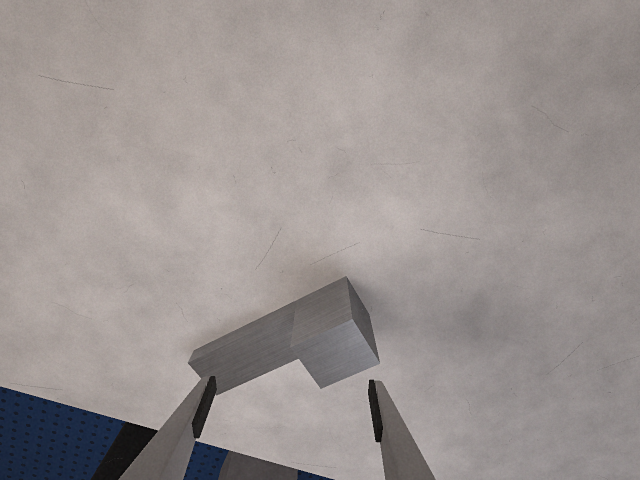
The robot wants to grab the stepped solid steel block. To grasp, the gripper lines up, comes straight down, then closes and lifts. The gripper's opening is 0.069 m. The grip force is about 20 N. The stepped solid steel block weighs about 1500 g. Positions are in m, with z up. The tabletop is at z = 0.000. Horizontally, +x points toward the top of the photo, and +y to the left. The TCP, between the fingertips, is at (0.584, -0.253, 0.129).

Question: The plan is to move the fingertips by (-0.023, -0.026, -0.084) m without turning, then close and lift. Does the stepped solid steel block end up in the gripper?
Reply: No.

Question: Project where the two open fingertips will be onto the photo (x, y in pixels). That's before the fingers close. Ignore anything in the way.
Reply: (290, 317) and (388, 319)

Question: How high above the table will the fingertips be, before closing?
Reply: 0.045 m

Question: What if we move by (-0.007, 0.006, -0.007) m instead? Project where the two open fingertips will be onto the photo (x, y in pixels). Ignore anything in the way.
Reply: (210, 382) and (353, 385)

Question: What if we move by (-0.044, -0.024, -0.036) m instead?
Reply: (282, 393) and (397, 395)
